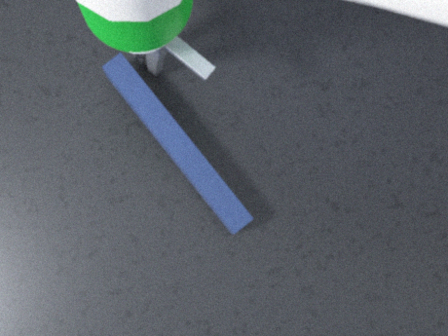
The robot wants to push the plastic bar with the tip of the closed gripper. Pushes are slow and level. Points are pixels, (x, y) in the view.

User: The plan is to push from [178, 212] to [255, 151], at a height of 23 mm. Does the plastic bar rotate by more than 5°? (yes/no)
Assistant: yes
